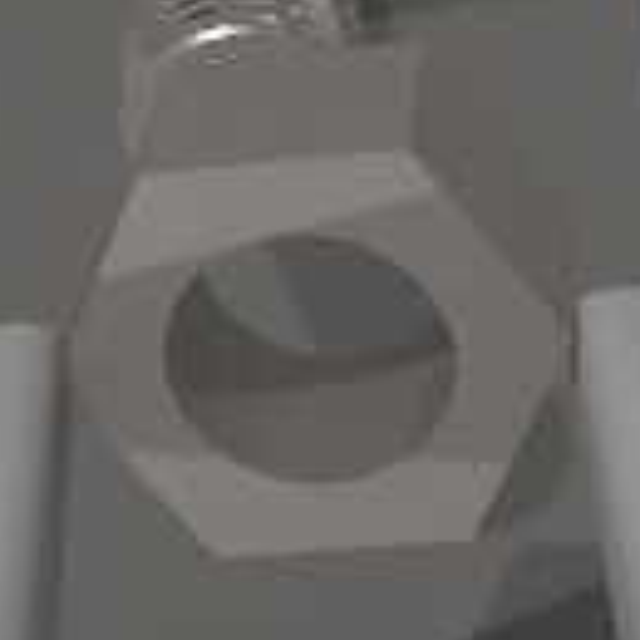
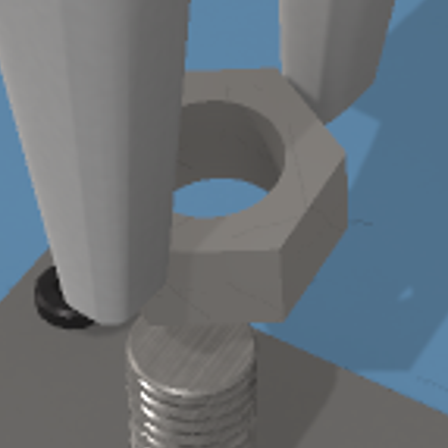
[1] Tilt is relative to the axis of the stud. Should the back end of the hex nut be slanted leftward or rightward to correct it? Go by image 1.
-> It should be slanted rightward.
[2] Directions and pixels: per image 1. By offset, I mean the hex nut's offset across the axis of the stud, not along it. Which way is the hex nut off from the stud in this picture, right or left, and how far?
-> Right, 3.1 mm
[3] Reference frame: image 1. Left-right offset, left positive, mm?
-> -3.1 mm
